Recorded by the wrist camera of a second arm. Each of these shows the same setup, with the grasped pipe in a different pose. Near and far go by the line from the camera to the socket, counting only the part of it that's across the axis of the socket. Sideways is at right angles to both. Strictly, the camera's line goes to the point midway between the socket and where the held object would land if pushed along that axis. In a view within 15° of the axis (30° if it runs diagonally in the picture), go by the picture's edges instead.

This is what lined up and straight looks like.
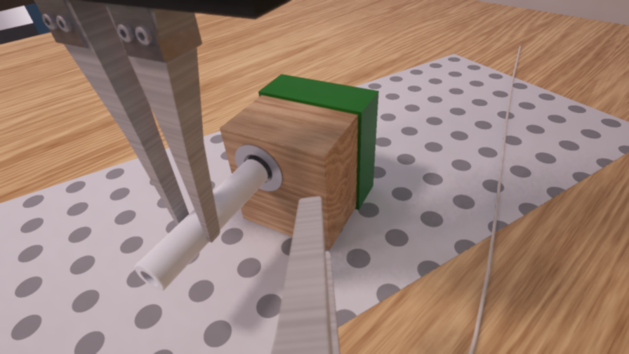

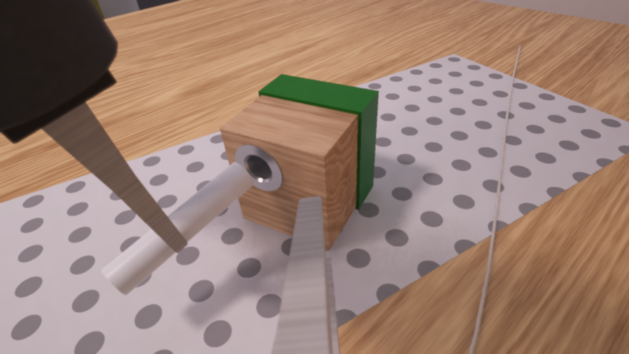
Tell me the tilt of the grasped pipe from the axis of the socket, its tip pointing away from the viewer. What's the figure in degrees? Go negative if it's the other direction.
-20
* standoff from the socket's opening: 1.32 cm

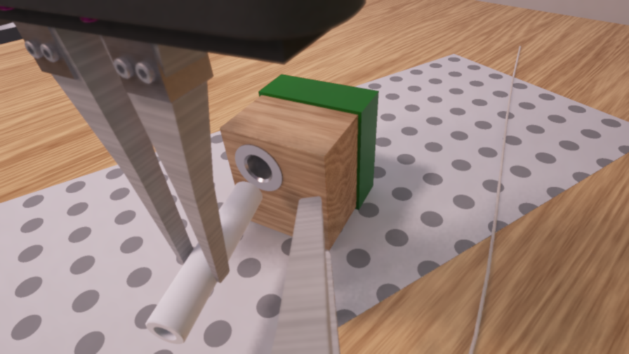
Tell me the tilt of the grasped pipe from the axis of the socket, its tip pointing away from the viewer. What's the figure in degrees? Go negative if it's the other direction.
8
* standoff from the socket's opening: 2.01 cm

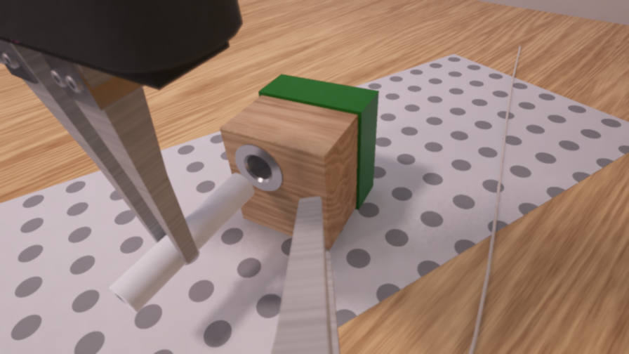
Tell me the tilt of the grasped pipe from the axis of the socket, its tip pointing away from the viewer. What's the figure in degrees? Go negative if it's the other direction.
-7
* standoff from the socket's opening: 1.42 cm

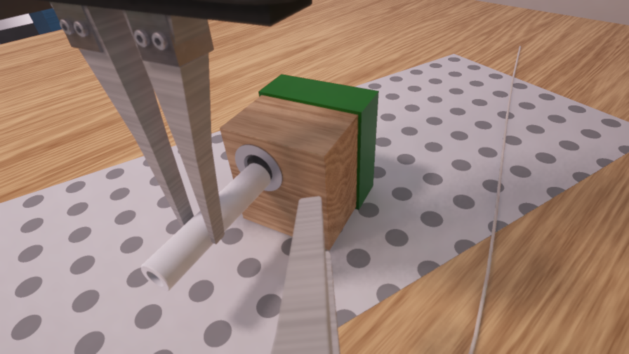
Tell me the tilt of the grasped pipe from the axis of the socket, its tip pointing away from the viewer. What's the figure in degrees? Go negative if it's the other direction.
1
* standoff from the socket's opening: 0.04 cm

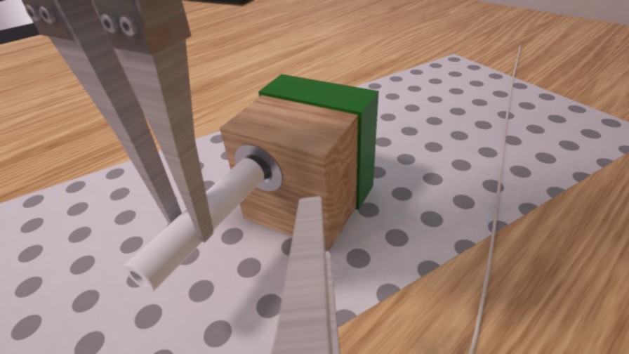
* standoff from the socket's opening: 0.59 cm

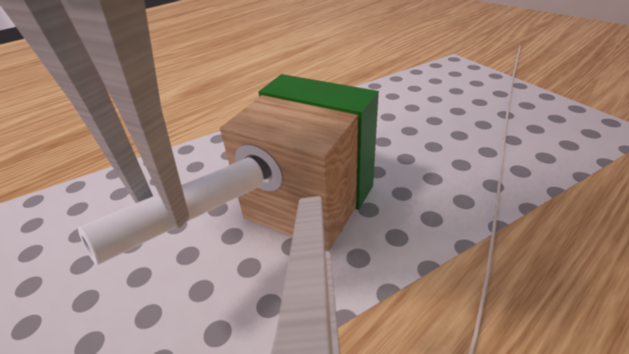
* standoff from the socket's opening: 1.58 cm

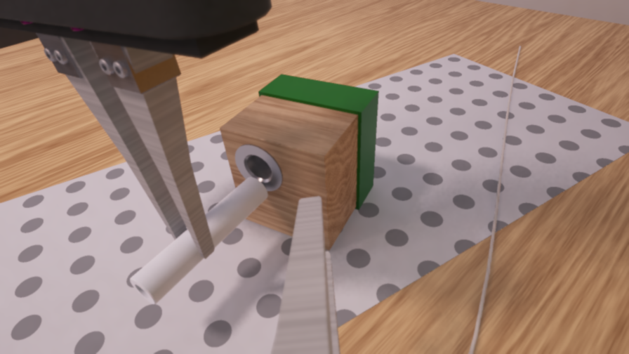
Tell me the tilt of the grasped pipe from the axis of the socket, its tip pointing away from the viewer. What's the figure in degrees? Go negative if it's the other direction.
-3
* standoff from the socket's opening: 0.57 cm
